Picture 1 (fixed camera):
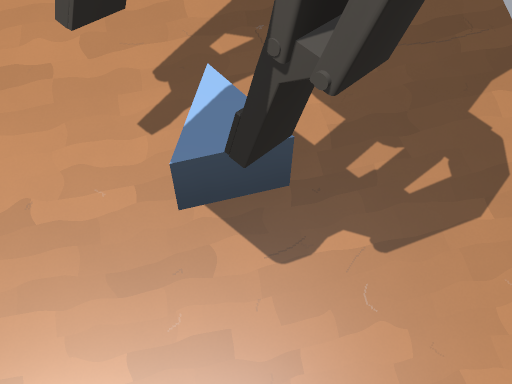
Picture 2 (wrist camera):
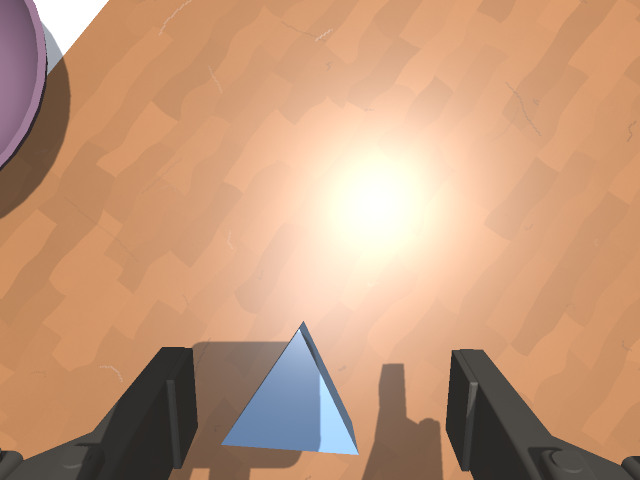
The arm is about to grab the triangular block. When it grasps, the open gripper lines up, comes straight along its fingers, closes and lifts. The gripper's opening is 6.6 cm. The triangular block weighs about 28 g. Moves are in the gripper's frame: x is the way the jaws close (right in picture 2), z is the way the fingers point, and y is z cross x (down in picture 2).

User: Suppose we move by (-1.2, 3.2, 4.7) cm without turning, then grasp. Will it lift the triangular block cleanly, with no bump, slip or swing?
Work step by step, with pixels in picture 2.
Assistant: Open fingertips: (202, 393) and (379, 394)
Their height above the table: 1.3 cm
Way in: clear.
The fingers overlap it by 2.7 cm from their tips.
Width at the pads: 4.4 cm
Once gripped, the pads press on it head-on.
Weight: about 28 g
Center of mass: (296, 395)
The pads can hold that.
Answer: Yes.

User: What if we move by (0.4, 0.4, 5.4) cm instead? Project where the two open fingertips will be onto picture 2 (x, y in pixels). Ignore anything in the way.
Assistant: (244, 316) and (421, 317)

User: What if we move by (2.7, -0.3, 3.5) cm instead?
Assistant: (304, 322) and (503, 324)

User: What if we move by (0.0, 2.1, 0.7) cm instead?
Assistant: (207, 439) and (436, 441)

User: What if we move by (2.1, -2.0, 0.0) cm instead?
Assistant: (273, 318) and (535, 320)
